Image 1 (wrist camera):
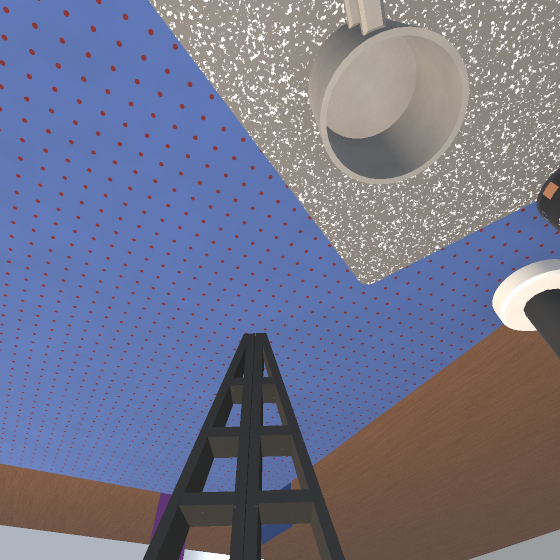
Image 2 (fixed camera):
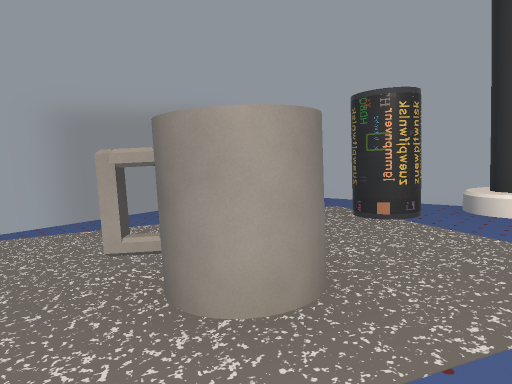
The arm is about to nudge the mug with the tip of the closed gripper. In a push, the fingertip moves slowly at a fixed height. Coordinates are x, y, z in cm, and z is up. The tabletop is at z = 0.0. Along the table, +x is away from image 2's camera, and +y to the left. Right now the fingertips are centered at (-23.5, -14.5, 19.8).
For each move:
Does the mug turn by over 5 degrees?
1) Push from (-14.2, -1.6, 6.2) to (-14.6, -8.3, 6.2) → No
